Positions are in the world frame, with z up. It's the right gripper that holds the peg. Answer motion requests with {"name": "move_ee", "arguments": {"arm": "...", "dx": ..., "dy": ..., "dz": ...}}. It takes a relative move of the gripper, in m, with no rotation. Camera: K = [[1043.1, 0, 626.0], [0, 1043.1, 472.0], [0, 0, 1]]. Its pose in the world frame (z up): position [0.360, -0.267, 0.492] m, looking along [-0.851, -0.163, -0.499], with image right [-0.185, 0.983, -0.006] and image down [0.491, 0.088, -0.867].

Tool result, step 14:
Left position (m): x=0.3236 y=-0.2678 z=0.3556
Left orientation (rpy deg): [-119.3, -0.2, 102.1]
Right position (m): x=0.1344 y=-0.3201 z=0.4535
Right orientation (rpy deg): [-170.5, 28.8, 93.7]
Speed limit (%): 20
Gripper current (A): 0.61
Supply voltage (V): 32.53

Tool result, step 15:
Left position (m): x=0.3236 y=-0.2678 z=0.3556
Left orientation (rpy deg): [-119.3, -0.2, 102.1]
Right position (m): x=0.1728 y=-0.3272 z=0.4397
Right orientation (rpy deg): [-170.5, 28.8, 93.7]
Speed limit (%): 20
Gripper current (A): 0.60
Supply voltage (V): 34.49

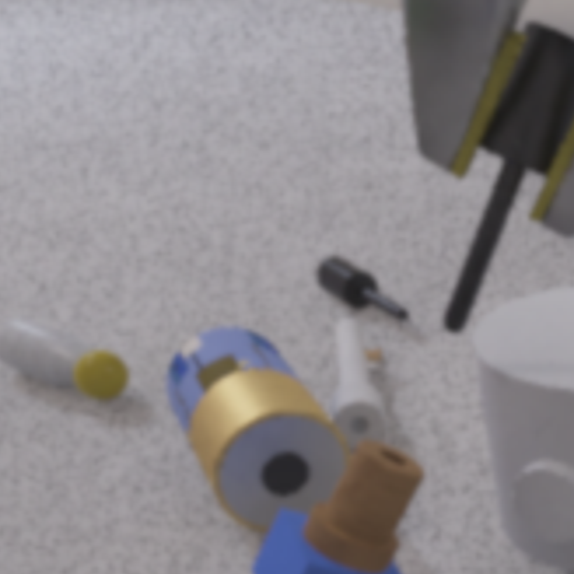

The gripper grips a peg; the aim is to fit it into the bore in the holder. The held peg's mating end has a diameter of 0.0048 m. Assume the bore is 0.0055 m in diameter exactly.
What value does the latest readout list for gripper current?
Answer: 0.60 A

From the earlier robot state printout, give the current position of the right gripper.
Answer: x=0.1728 y=-0.3272 z=0.4397

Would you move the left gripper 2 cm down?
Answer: {"name": "move_ee", "arguments": {"arm": "left", "dx": 0.0000, "dy": 0.0000, "dz": -0.0200}}
